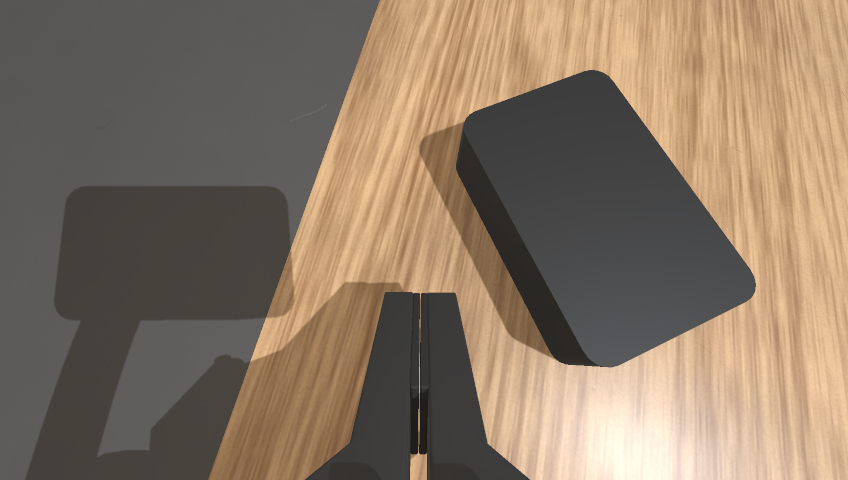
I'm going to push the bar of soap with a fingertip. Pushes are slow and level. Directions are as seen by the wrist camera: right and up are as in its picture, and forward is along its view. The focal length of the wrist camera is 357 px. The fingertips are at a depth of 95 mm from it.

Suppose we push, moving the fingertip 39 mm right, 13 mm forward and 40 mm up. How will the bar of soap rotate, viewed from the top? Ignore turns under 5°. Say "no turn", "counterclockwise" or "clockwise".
clockwise
